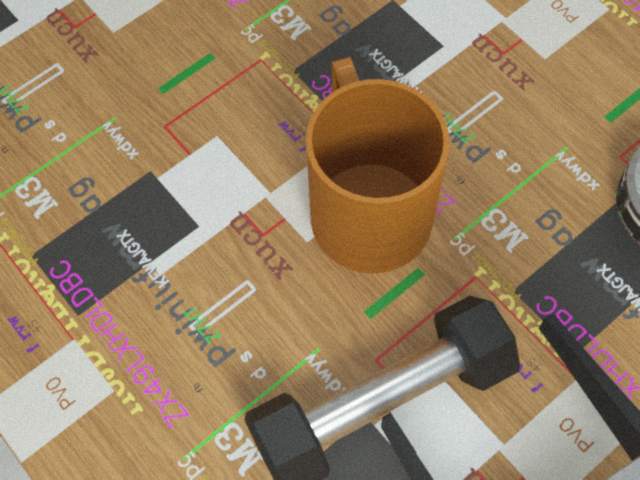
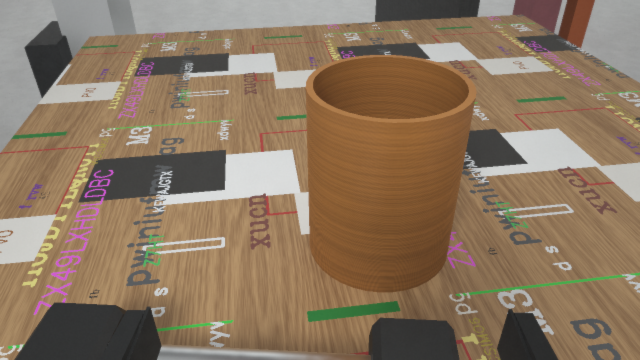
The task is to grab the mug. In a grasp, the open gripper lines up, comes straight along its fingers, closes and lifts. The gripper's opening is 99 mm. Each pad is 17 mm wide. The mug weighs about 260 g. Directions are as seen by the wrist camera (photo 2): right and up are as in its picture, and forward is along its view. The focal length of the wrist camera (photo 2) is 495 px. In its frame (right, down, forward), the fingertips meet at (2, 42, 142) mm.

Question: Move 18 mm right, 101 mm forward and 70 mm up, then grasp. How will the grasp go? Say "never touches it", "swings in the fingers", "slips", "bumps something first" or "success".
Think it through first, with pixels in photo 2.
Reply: Open fingertips: (260, 124) and (462, 124)
Their height above the table: 89 mm
Way in: a finger hits the mug at (463, 145).
Answer: bumps something first

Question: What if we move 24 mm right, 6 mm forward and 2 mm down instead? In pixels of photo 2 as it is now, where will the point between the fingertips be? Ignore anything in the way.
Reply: (408, 328)

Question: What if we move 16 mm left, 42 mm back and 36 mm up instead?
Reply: (252, 208)
